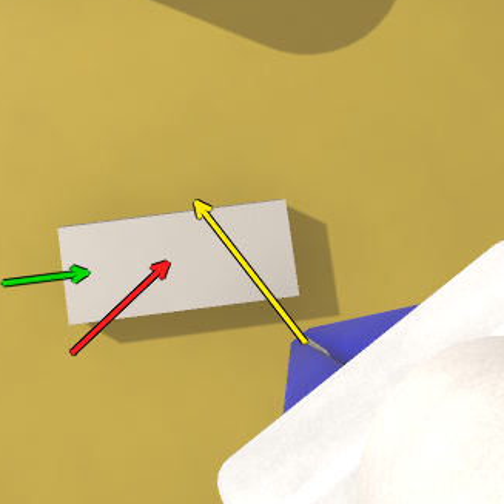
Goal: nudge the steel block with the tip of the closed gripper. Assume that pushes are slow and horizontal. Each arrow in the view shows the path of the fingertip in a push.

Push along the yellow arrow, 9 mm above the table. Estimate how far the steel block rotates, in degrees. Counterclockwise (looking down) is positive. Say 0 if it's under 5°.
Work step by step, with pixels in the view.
The push goes from (304, 341) to (196, 203).
In the view, it goes mostly up.
The center of mass is at (175, 259).
The push's line passes right of the center of mass.
Pushing up, right of the center of mass, turns it counterclockwise.
Answer: 51
